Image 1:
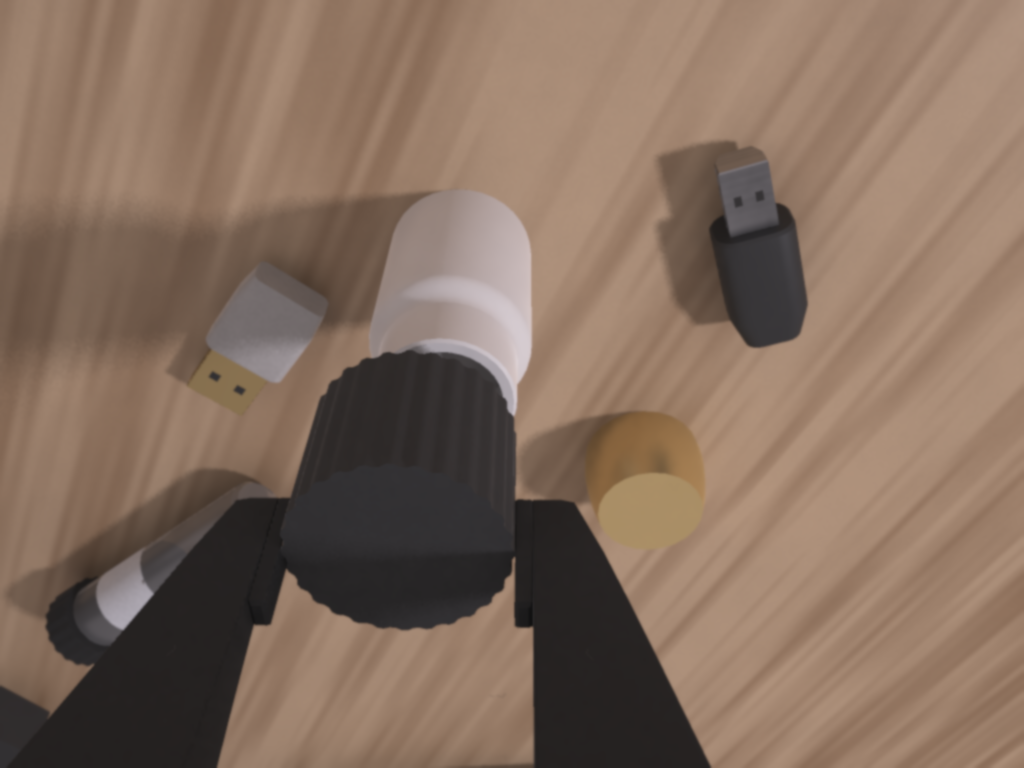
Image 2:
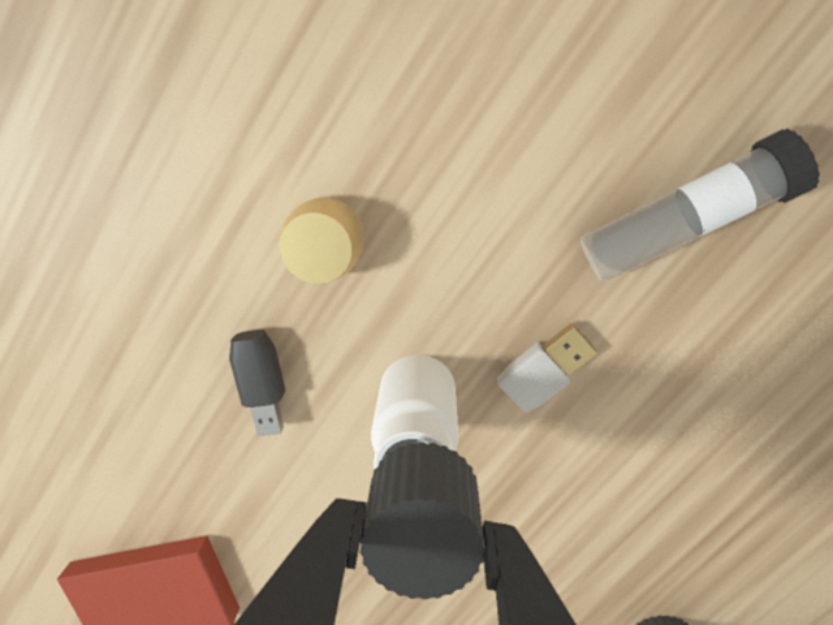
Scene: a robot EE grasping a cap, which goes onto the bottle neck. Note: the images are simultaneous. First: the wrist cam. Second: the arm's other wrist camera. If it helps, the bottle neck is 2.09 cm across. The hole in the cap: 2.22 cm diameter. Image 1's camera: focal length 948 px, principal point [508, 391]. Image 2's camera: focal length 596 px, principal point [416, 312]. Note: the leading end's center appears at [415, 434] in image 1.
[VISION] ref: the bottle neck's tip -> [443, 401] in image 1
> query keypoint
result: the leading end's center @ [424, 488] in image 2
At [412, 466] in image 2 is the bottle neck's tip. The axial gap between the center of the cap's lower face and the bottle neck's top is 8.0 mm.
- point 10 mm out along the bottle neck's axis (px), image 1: [438, 446]
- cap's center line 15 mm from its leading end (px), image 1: [404, 510]
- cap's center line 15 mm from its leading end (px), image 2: [422, 528]
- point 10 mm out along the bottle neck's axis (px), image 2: [411, 489]
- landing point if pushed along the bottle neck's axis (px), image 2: [424, 469]
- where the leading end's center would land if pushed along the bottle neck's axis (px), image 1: [420, 399]

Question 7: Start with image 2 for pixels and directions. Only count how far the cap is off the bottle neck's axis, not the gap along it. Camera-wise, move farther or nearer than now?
Nearer

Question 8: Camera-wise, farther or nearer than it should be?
Farther

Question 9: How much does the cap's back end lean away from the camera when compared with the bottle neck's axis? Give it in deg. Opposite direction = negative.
0

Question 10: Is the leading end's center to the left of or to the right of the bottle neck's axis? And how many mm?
3 mm right

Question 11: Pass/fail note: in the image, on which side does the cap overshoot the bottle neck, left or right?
Right
